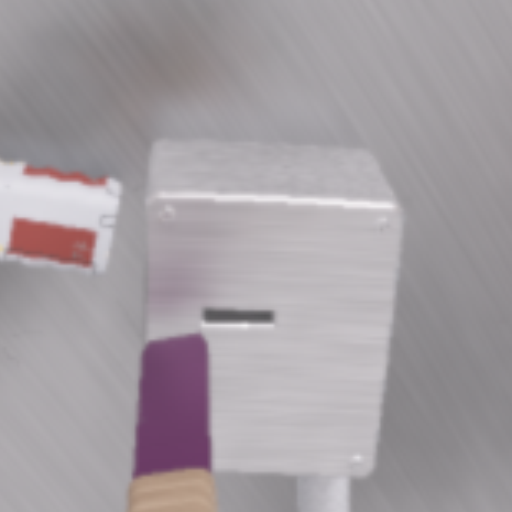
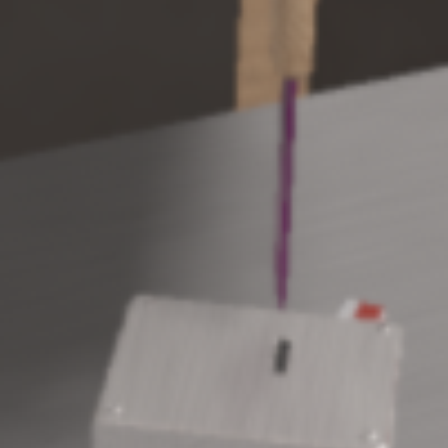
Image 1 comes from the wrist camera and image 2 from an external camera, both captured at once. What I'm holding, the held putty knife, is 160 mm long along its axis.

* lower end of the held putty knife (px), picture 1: (175, 338)
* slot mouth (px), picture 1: (238, 317)
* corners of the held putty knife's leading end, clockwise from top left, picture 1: (149, 340), (200, 332), (201, 336), (150, 344)
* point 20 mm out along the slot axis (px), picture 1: (242, 348)
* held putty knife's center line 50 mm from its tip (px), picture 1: (173, 431)
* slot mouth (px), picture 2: (281, 355)
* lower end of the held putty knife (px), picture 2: (279, 299)
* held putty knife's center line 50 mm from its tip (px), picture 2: (286, 147)
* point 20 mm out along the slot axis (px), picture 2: (285, 296)
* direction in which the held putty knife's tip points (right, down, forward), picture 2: [-0.04, 0.87, 0.50]
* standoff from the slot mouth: 8.5 mm
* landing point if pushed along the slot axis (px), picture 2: (277, 324)
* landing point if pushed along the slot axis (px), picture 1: (175, 325)
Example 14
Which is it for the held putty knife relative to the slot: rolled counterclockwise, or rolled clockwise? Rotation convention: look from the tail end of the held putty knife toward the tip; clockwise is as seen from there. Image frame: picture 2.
counterclockwise
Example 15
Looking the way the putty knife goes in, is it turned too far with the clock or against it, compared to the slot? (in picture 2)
Against it
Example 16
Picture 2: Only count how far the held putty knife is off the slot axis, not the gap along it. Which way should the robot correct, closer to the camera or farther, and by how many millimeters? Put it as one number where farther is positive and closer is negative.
-16.6 mm
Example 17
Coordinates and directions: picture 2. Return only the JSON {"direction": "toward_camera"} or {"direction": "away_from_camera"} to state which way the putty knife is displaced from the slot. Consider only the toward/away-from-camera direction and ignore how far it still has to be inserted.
{"direction": "away_from_camera"}
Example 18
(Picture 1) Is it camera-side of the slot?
No.
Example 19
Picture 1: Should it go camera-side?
Yes.
